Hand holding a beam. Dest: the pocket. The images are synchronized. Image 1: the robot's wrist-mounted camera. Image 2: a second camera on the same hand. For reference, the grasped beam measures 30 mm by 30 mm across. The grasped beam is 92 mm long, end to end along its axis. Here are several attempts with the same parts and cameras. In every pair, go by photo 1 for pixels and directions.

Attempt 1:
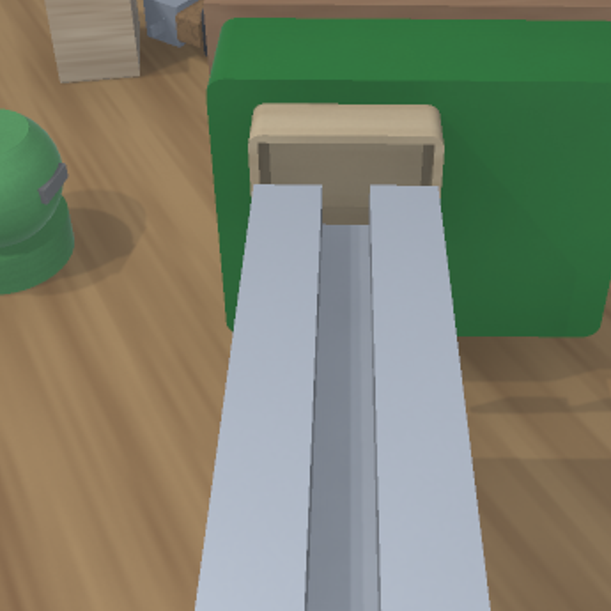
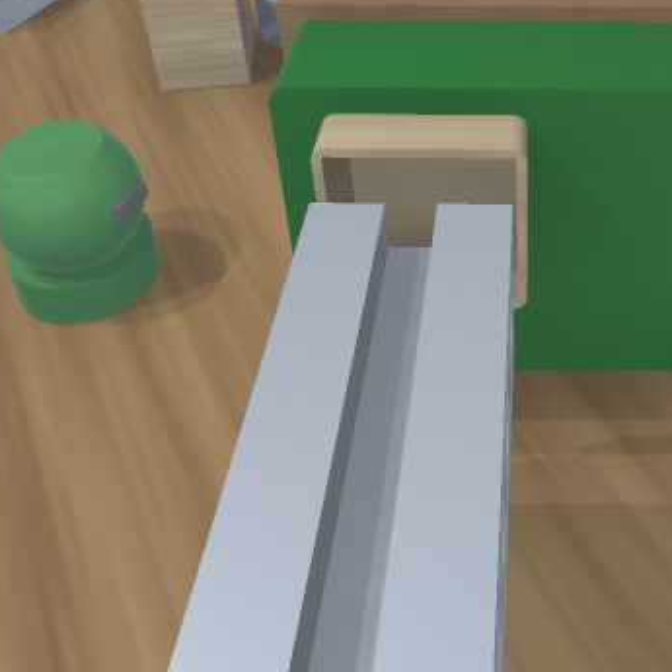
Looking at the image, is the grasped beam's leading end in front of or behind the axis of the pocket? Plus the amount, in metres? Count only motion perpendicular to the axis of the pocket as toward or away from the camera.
0.0000 m
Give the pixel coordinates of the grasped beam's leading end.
(345, 254)
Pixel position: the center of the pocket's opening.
(345, 212)
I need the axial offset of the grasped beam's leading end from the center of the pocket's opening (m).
0.0111 m

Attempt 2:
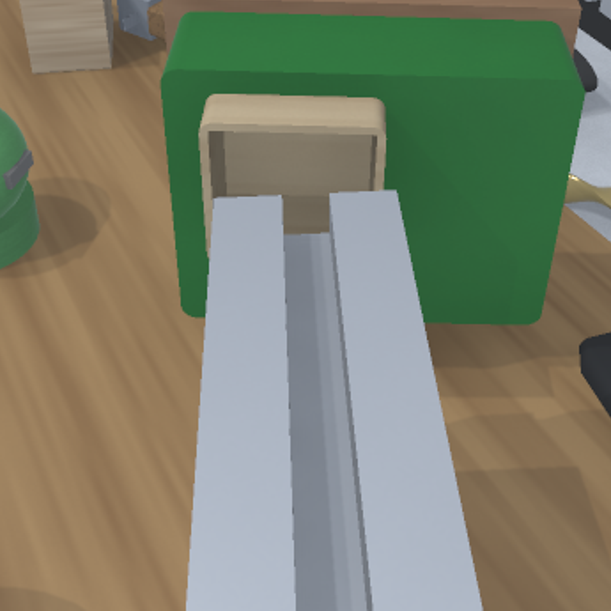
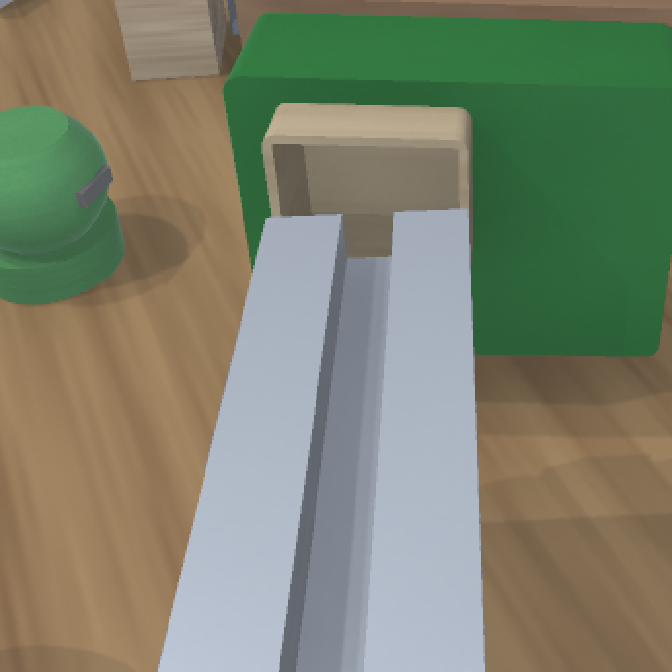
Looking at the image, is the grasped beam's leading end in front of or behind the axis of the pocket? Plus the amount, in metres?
In front, 0.0010 m
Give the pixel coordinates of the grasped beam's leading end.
(307, 263)
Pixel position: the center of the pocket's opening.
(292, 199)
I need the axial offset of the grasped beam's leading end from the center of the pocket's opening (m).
0.0185 m

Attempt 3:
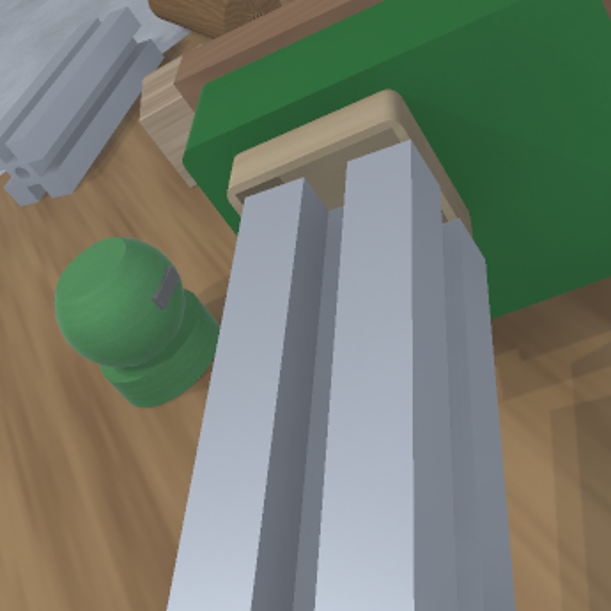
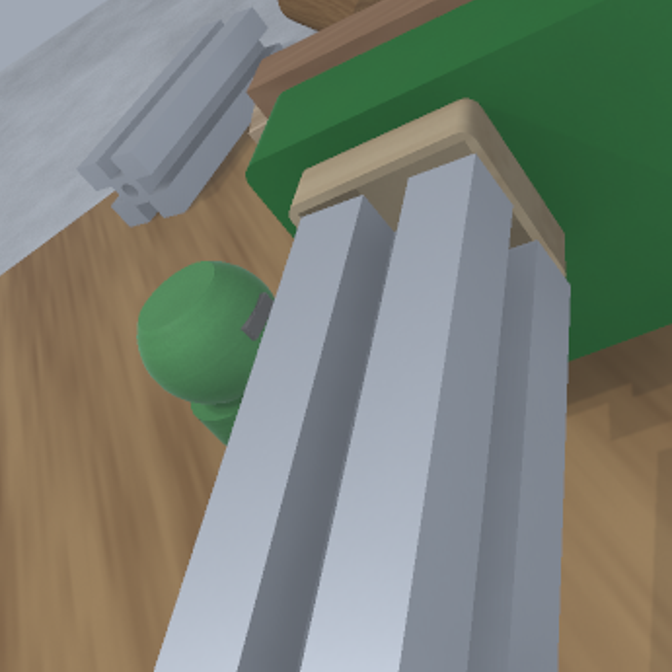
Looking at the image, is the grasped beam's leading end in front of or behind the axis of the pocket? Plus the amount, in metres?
In front, 0.0055 m
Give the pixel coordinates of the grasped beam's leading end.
(367, 229)
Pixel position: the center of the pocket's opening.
(353, 223)
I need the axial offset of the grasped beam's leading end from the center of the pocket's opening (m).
0.0080 m

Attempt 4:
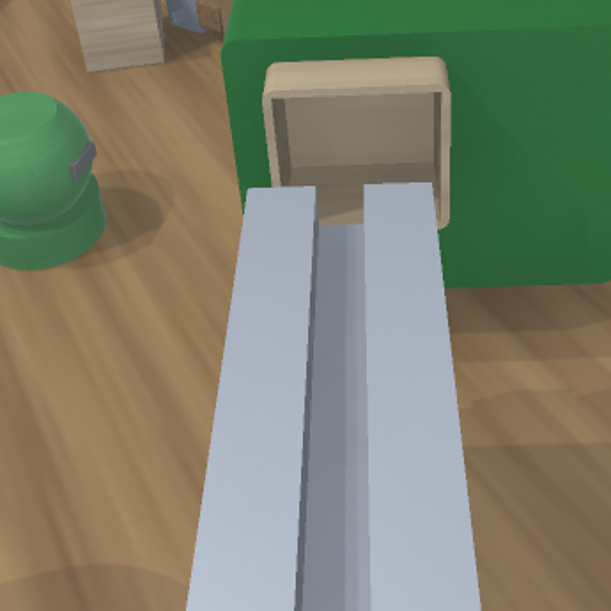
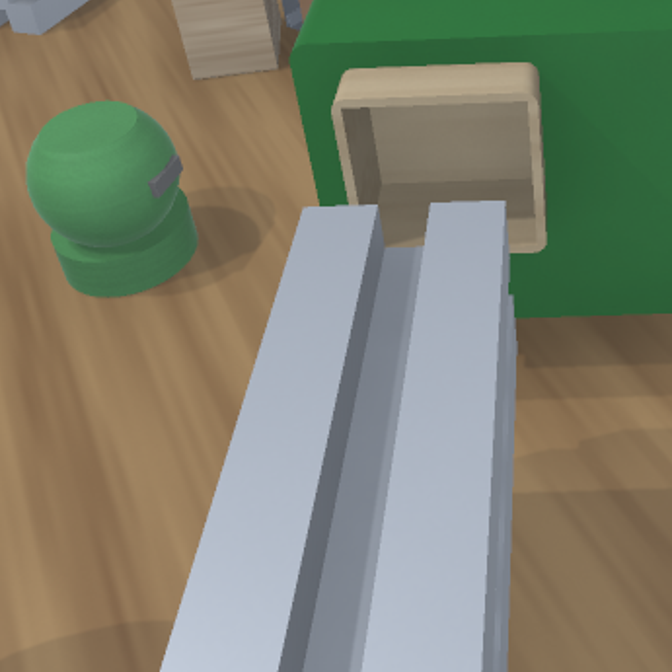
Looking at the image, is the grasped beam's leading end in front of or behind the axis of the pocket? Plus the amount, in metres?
Behind, 0.0035 m
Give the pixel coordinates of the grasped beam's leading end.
(343, 254)
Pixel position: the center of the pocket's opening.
(359, 163)
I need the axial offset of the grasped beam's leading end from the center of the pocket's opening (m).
0.0211 m

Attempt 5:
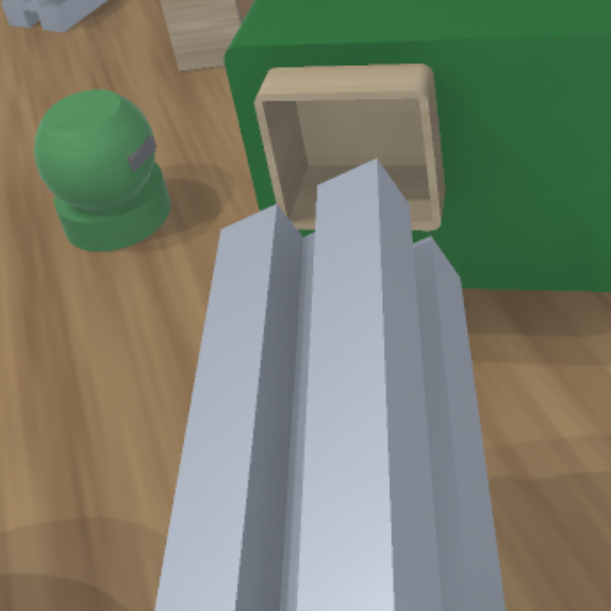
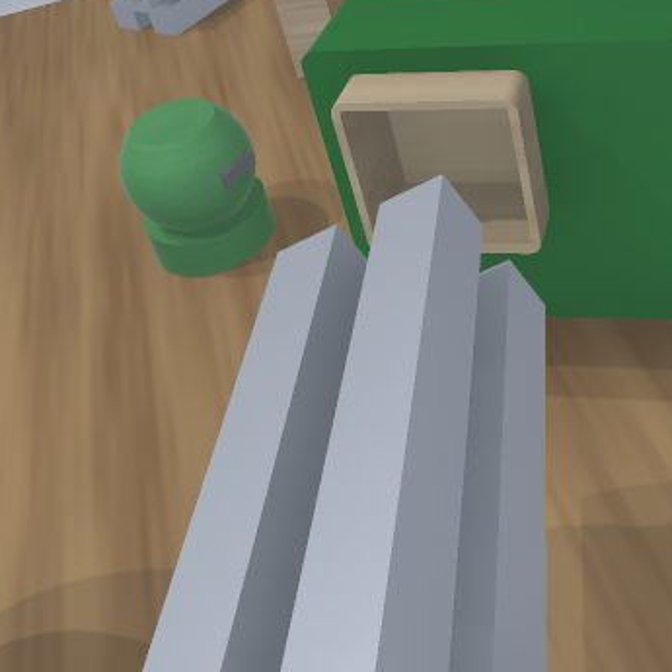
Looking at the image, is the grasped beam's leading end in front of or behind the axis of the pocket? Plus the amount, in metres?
In front, 0.0035 m
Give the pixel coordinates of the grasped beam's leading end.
(342, 254)
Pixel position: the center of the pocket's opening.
(349, 164)
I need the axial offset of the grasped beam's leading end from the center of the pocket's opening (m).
0.0286 m
